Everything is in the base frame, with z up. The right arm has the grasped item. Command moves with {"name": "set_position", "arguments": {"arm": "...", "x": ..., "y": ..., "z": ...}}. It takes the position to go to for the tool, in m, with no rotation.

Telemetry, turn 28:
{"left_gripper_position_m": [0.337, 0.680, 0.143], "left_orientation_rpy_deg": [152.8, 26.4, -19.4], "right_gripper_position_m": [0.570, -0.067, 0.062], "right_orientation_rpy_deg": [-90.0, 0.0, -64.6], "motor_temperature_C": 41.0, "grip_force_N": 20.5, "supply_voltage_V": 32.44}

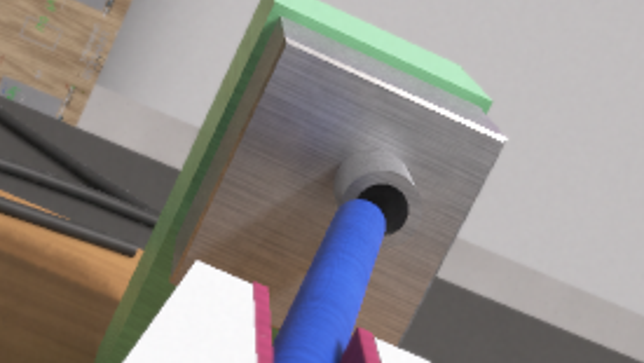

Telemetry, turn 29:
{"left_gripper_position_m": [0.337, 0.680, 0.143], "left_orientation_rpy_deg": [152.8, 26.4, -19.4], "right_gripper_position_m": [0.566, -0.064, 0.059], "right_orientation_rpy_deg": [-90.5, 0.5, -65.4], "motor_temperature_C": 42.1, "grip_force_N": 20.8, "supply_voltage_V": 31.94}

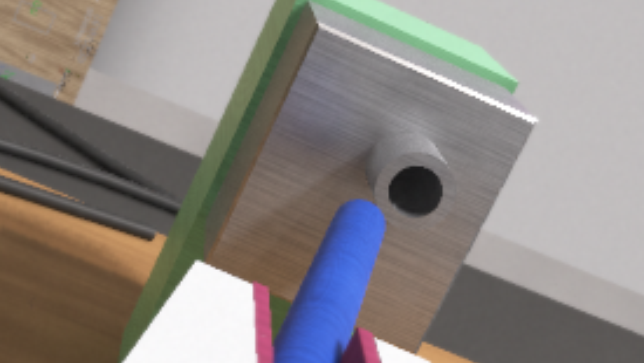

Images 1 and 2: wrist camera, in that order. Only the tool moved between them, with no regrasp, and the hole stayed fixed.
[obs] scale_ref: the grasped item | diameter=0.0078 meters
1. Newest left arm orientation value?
[152.8, 26.4, -19.4]
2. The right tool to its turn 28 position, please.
{"name": "set_position", "arguments": {"arm": "right", "x": 0.570, "y": -0.067, "z": 0.062}}
